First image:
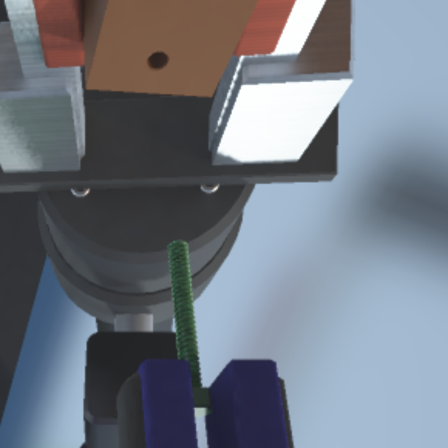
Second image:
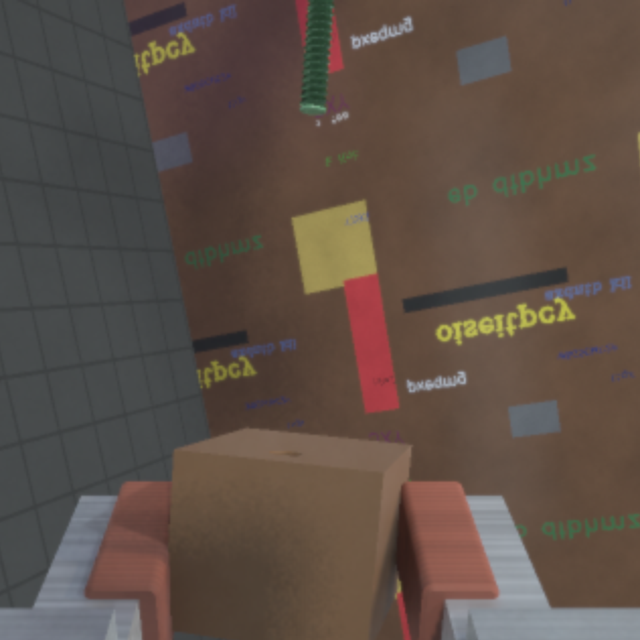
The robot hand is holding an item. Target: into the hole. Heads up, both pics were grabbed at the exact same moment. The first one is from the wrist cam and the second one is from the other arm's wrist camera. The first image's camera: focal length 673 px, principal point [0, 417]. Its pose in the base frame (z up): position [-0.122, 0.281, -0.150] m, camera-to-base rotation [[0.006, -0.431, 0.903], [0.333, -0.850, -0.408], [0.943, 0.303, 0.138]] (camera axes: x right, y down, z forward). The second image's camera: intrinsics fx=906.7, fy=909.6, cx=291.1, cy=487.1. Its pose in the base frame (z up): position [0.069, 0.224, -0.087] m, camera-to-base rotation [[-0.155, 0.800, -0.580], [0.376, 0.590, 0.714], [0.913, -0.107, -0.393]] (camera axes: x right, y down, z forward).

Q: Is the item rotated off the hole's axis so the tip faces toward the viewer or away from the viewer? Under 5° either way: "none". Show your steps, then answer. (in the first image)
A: If it were straight, the item would be seen about 58° from end-on
It's seen about 58° from end-on
Its tail end leans 58 - 58 = 0°
So: none

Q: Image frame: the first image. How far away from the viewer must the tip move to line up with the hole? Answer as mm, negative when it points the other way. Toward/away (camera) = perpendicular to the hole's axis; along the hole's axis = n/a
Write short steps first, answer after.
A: The first image: tip at [177, 245], hole at [157, 61]
The second image: tip at [312, 111], hole at [285, 453]
Let g be the gap along the axis, d the offset away from the first image's camera, and s the offset to the right in the first image
s ≈ 0.3 mm
In the first image it looks 25.0 mm out along the axis: 0.7 g + 0.72 d = 25.0
In the second image it looks 36.7 mm out along the axis: 0.99 g - 0.13 d + 0.02 s = 36.7
Solving: g = 36.9 mm, d = -1.2 mm
So: 1.2
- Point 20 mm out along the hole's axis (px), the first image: [166, 158]
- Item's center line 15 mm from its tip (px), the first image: [186, 336]
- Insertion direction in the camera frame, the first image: [0.00, -0.94, 0.33]
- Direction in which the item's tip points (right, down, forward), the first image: [0.00, -0.94, 0.33]
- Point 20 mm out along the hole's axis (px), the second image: [299, 271]
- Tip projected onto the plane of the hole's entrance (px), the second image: [286, 452]
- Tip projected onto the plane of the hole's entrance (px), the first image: [158, 55]
